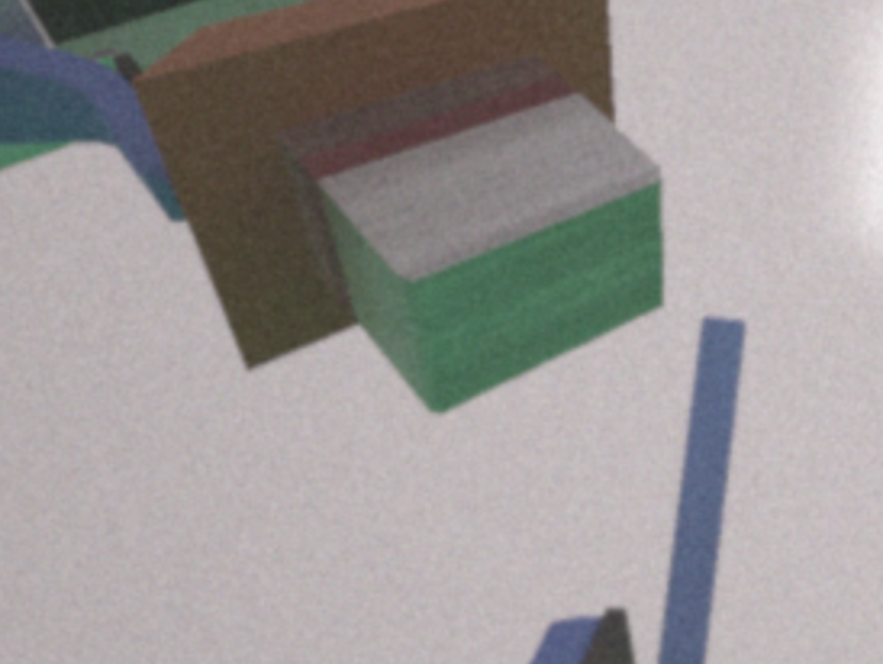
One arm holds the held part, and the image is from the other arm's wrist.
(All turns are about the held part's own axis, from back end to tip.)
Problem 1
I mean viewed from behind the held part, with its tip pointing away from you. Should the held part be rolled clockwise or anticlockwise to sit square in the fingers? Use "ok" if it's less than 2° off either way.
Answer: clockwise
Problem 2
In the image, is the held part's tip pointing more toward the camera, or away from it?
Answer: toward
